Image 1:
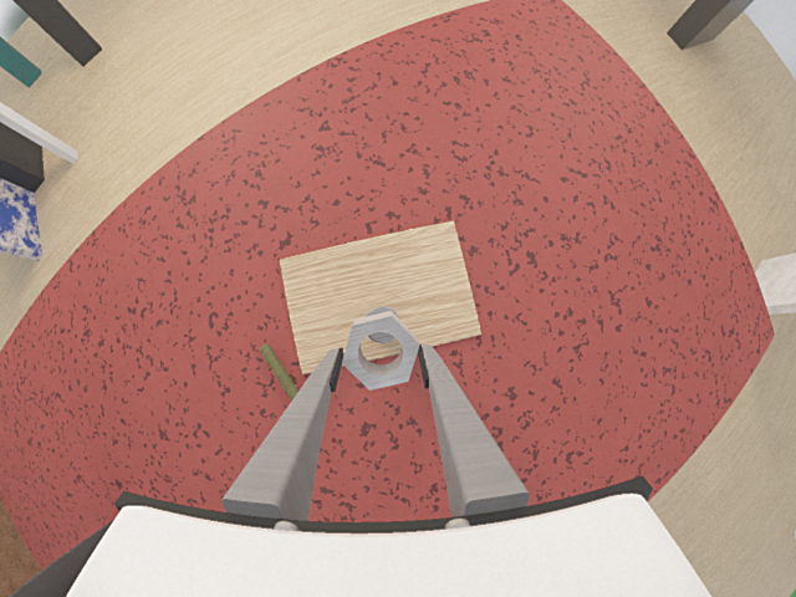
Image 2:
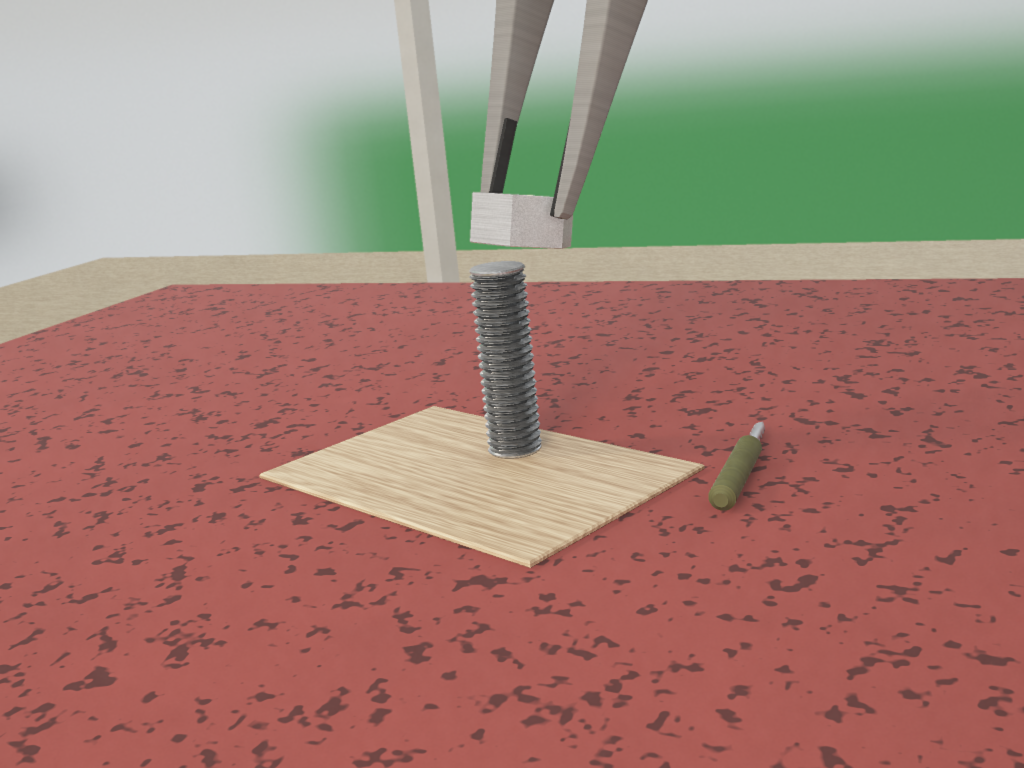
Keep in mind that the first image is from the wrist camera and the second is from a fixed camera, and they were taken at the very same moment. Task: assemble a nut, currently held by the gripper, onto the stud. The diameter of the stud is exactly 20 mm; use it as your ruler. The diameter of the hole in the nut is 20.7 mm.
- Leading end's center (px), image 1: (381,345)
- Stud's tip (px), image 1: (382,324)
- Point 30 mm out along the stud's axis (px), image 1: (380,323)
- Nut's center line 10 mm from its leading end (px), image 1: (380,350)
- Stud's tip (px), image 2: (496,266)
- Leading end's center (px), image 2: (521,244)
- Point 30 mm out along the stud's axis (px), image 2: (488,179)
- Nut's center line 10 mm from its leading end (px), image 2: (523,215)
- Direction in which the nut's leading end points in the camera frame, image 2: [-0.06, 0.98, 0.17]
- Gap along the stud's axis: 5.7 mm
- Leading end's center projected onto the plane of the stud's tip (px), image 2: (522,260)
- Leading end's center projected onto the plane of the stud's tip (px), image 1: (381,344)

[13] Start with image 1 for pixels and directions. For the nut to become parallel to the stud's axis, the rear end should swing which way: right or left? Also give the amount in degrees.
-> 0.7 degrees left

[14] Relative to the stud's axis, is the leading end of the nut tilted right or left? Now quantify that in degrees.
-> 0.7 degrees left

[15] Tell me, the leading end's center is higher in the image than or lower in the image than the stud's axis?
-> Lower

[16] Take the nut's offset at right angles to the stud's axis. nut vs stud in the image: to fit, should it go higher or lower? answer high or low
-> high

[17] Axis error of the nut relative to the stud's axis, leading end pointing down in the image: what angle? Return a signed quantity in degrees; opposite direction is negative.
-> -11.3

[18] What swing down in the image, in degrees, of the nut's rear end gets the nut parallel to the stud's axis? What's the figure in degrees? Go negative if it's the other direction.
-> -11.3

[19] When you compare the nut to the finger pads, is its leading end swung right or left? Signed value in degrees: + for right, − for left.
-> -0.4

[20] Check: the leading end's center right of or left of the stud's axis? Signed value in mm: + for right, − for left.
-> -0.4

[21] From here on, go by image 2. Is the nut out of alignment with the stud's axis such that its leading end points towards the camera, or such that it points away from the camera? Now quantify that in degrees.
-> 6.8 degrees towards
